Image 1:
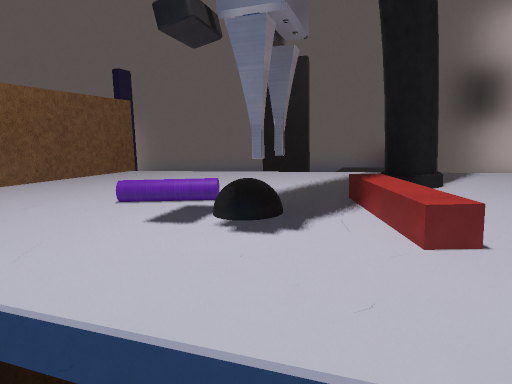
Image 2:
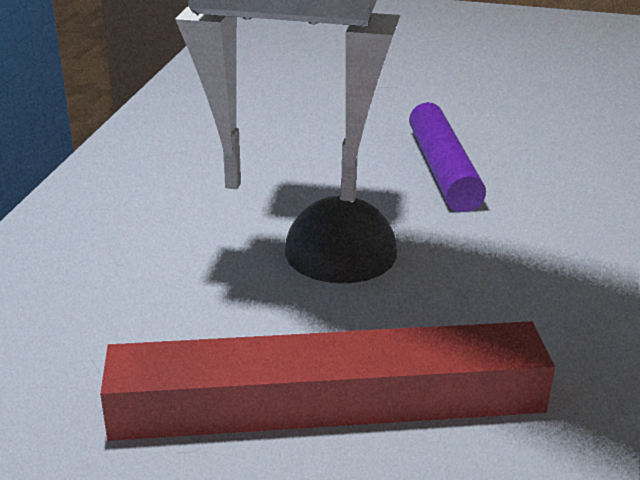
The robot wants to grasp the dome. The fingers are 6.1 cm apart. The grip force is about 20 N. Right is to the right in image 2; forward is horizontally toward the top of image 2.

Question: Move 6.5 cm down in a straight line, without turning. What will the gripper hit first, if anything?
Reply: The dome
